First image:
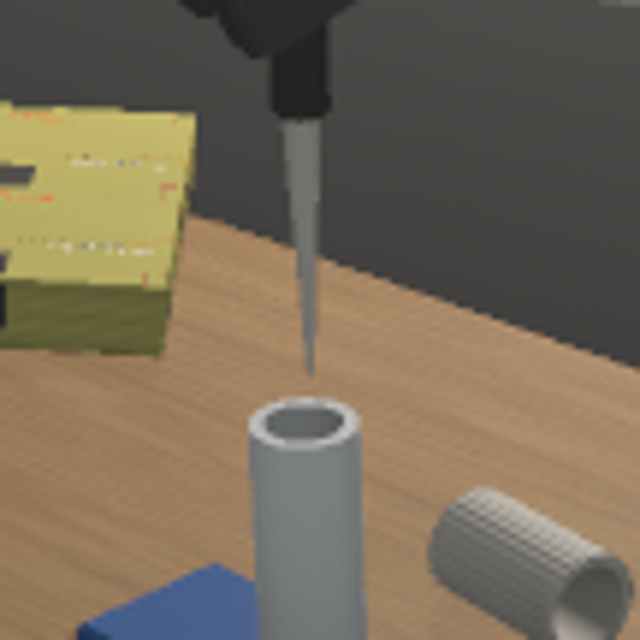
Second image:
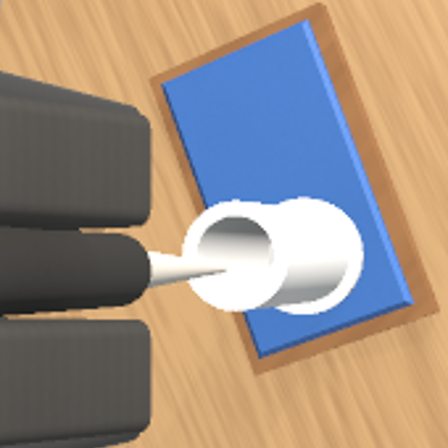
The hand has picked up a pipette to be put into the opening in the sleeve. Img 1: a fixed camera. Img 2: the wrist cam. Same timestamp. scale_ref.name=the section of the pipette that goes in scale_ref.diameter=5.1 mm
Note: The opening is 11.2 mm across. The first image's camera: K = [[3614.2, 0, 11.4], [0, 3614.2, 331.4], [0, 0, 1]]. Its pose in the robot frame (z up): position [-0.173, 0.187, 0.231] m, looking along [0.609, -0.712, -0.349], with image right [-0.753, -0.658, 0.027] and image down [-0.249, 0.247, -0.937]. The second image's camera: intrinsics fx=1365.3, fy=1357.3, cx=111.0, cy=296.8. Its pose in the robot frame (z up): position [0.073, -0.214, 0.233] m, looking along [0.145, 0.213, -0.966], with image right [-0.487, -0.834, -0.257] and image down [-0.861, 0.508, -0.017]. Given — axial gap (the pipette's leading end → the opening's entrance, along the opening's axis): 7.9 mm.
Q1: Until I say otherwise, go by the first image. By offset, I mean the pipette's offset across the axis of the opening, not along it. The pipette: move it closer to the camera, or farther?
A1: Farther
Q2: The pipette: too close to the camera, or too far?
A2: Too close
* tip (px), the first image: x=310, y=375
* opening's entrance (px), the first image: x=303, y=422
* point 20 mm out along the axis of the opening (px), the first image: x=297, y=290
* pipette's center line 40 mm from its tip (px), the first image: x=300, y=101
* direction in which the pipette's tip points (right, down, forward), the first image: [0.07, 0.91, 0.42]
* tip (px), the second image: x=223, y=268
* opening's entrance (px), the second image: x=234, y=256
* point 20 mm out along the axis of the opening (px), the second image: x=189, y=255
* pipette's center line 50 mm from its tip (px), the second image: x=76, y=270
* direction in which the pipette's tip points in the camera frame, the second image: [0.37, -0.02, 0.93]
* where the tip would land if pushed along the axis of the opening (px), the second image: x=239, y=268
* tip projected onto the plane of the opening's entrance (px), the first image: x=313, y=426
